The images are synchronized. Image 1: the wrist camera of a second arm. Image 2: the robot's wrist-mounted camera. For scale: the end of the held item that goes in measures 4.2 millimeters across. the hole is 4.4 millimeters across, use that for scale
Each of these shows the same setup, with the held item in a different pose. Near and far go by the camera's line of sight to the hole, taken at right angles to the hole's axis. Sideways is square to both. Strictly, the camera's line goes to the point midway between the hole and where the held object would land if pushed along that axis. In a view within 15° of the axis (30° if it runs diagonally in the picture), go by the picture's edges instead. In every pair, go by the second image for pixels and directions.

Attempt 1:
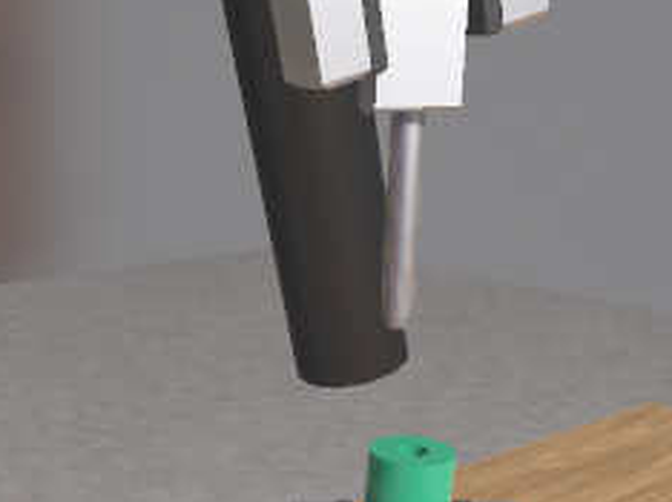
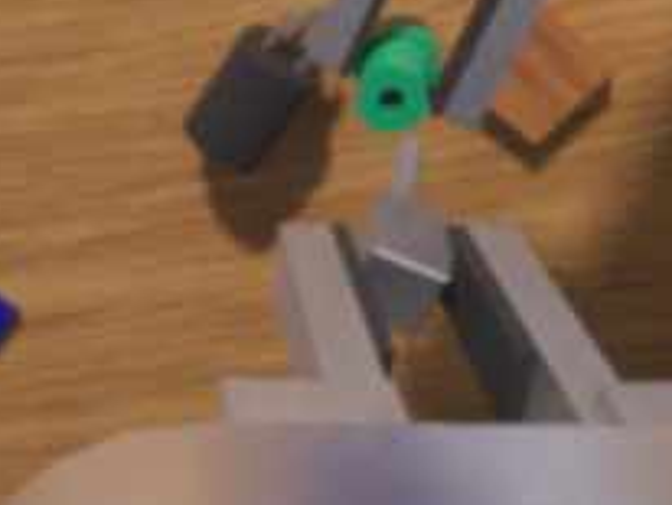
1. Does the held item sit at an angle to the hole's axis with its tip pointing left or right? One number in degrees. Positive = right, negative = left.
-1
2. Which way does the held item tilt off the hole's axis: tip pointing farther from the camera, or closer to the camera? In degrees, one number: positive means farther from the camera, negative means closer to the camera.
-4
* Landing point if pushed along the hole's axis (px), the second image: (416, 106)

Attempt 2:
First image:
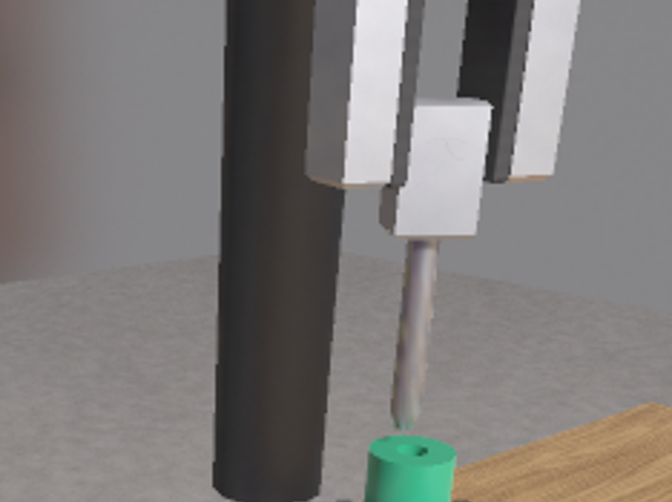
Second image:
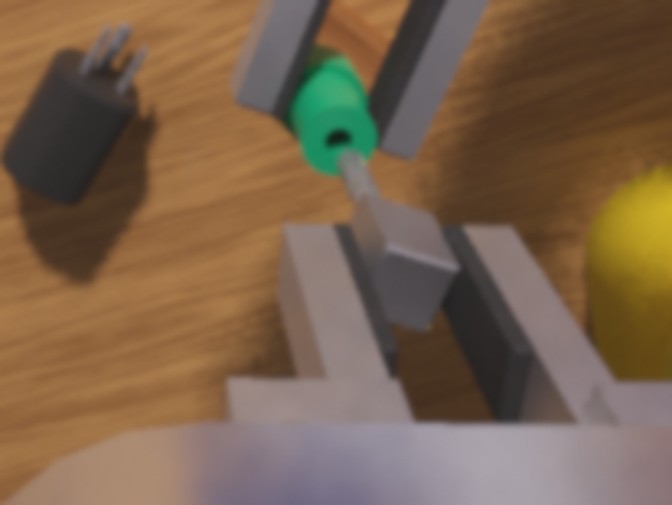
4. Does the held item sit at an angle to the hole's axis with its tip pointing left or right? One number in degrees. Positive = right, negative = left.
0
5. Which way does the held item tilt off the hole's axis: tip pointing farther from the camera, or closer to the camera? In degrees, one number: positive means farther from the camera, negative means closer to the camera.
0
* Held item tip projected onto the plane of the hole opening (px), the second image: (343, 149)
